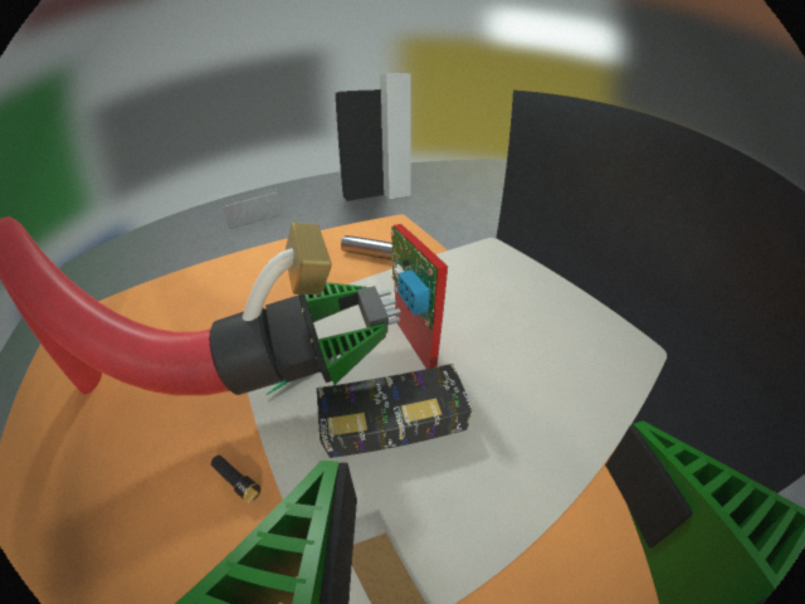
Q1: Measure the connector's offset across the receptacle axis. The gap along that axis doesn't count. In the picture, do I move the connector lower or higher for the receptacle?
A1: Move it higher in the picture.
